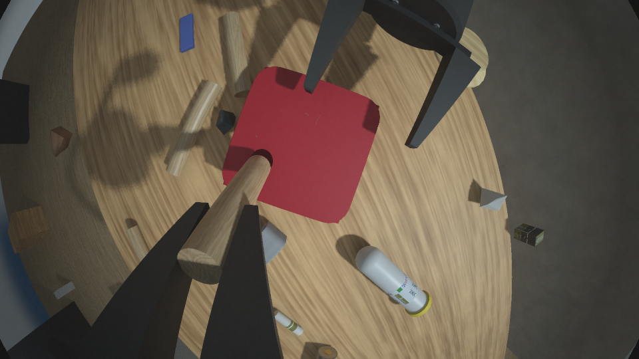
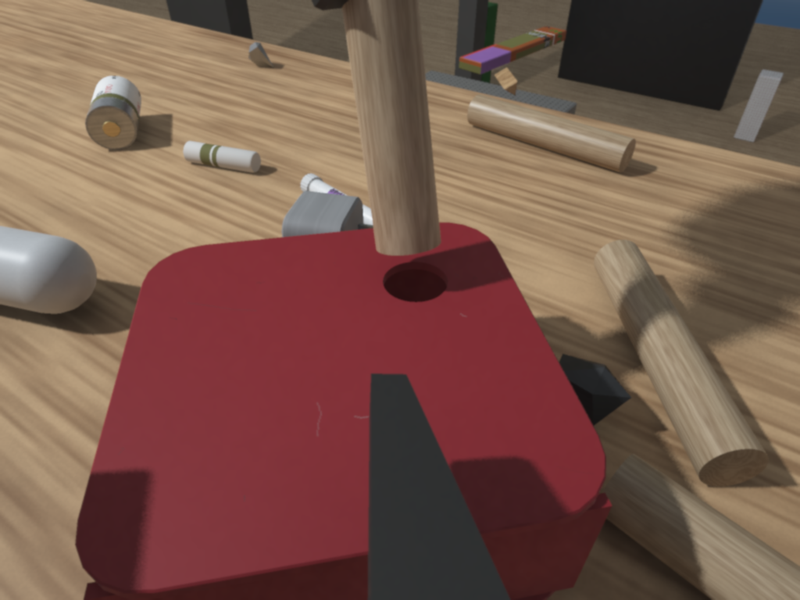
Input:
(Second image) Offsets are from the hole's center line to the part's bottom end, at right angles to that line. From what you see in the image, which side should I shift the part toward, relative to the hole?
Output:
The right
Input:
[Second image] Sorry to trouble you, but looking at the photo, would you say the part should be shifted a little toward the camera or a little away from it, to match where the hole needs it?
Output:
toward
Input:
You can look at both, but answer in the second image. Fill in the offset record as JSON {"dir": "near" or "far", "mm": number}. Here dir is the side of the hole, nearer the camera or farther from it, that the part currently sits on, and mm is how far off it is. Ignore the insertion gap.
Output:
{"dir": "far", "mm": 3.7}
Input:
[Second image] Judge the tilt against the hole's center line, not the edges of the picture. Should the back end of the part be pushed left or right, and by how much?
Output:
Right, 7°
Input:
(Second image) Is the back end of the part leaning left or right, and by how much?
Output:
Left, 7°
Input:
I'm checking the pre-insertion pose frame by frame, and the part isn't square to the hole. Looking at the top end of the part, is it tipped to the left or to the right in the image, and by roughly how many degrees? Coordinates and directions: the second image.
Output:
To the left, about 7°
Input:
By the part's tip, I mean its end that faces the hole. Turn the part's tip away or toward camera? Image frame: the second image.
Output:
away
